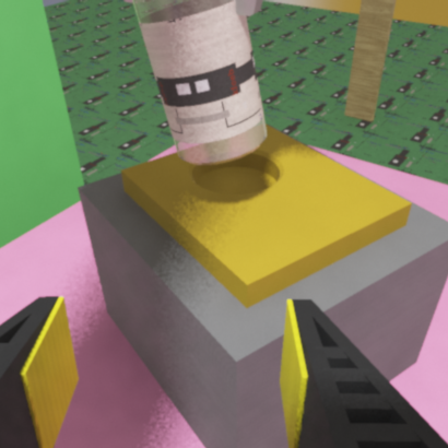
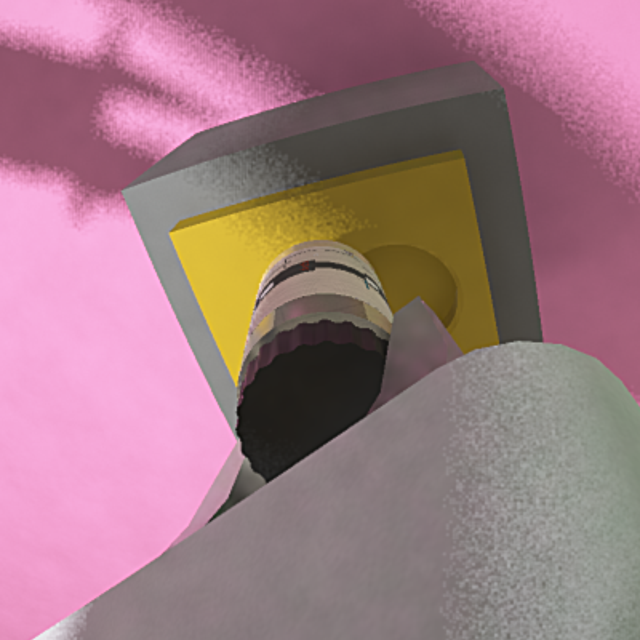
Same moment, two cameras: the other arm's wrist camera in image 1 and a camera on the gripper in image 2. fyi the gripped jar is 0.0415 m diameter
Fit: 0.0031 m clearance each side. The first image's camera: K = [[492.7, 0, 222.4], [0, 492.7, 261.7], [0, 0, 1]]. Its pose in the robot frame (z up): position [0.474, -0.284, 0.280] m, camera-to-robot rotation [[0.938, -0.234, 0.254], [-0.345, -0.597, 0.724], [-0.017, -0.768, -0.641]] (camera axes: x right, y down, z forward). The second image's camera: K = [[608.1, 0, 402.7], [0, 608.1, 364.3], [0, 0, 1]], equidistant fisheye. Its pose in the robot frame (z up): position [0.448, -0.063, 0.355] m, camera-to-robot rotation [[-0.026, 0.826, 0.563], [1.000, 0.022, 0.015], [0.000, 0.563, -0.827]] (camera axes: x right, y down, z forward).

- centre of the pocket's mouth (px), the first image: x=235, y=169
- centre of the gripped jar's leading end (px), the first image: x=222, y=146
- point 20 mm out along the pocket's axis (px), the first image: x=235, y=134
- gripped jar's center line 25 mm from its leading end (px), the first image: x=210, y=92
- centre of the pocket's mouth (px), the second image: x=397, y=302
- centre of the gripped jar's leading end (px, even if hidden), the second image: x=319, y=298
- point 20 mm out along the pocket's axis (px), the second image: x=396, y=329
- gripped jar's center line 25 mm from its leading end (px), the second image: x=321, y=325
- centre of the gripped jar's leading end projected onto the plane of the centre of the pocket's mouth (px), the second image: x=328, y=263
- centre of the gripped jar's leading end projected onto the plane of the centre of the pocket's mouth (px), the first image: x=223, y=199
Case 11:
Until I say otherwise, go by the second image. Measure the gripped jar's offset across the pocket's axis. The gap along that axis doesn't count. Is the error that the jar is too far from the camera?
No
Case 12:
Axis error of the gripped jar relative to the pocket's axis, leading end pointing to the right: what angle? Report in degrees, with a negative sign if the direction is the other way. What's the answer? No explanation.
-7
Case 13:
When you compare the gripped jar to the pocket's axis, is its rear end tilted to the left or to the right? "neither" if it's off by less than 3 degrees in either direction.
right
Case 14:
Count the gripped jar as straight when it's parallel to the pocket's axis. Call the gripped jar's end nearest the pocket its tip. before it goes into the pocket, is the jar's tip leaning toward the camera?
no
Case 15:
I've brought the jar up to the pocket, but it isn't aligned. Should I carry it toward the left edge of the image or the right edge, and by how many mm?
The right edge, 27.8 mm
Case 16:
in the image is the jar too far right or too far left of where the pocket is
too far left
